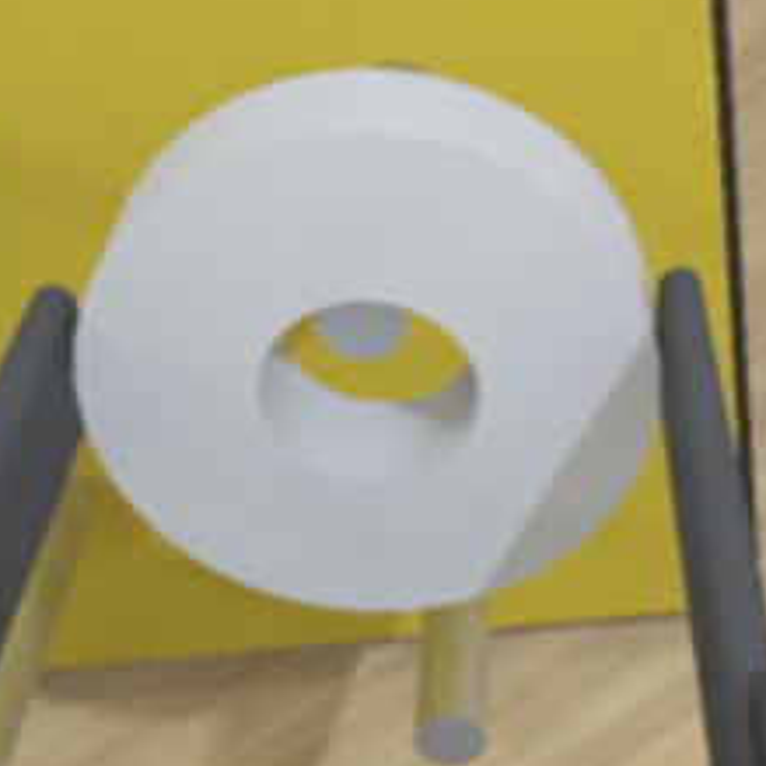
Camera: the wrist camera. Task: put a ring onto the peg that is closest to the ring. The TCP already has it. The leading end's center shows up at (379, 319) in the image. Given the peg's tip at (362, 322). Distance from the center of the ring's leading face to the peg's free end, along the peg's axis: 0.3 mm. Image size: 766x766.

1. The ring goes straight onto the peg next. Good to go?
Yes. It's lined up and straight, so push it straight on.
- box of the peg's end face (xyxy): [318, 284, 406, 359]
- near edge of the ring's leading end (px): (416, 72)
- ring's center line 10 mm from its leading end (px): (371, 378)
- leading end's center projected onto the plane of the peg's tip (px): (379, 317)
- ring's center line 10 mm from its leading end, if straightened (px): (370, 378)
